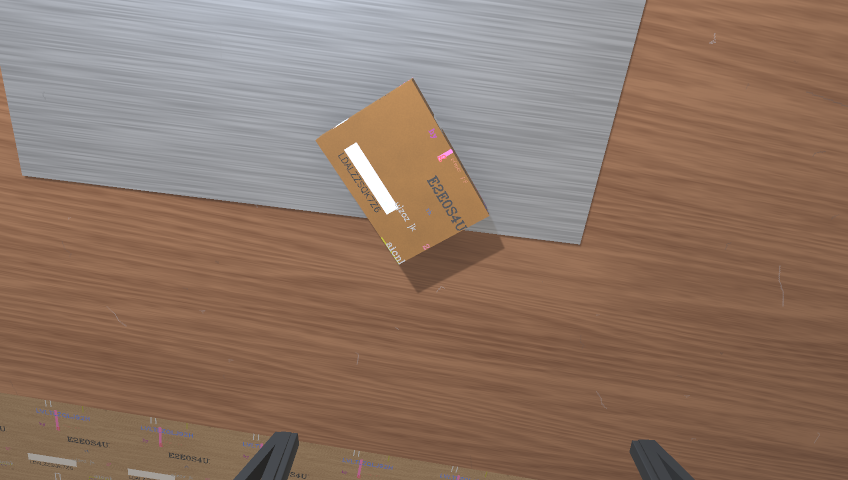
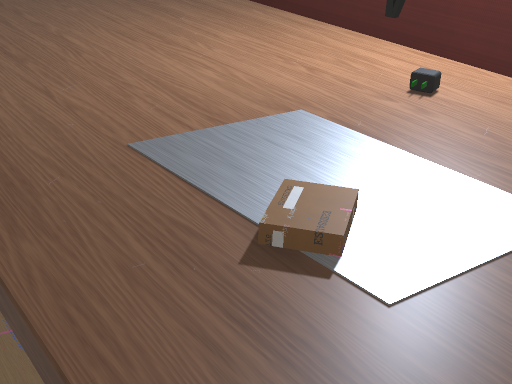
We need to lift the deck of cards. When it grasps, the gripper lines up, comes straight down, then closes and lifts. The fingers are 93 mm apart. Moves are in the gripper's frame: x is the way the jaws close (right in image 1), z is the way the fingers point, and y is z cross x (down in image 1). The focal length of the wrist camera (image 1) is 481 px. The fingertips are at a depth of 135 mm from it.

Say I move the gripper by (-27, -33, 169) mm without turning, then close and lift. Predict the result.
It's held firmly, and lifts cleanly.

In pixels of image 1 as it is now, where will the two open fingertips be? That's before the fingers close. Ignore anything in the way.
(322, 172) and (482, 174)

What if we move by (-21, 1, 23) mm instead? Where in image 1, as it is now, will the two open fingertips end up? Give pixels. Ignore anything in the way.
(254, 386) and (539, 392)

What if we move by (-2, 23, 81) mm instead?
(344, 341) and (548, 345)

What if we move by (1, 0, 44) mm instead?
(333, 346) and (587, 351)

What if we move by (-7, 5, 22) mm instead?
(296, 397) and (580, 402)
